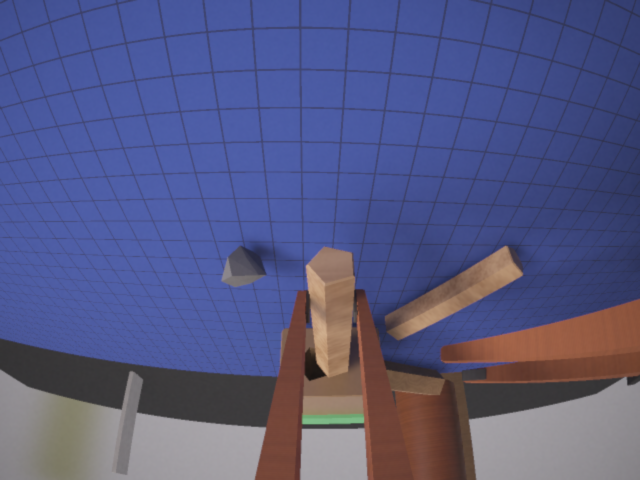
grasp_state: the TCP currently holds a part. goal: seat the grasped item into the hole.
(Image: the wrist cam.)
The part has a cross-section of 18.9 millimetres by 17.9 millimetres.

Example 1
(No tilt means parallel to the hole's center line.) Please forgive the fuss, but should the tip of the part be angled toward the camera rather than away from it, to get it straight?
No

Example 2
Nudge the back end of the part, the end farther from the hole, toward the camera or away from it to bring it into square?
Toward the camera

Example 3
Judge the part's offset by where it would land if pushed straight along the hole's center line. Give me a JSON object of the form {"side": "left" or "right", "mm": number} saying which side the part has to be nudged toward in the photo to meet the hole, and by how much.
{"side": "left", "mm": 11}

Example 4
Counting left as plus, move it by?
11 mm

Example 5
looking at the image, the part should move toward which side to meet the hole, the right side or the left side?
the left side
